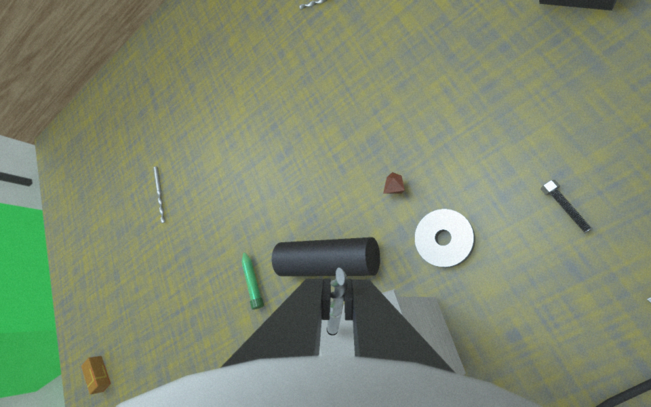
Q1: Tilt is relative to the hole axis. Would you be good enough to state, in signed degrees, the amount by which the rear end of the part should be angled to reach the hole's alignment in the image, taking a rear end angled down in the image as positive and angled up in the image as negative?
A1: +4.7°
